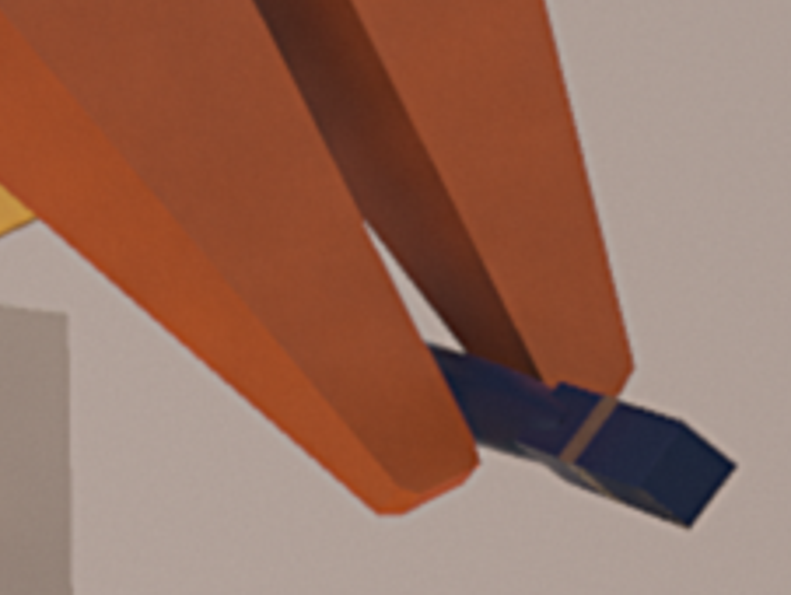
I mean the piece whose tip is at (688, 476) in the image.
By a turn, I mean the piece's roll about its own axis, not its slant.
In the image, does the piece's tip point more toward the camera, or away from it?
toward

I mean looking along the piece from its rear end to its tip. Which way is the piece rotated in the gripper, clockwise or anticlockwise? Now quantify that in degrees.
clockwise, 30°

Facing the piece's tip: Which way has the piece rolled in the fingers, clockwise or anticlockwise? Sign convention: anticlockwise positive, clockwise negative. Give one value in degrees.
30
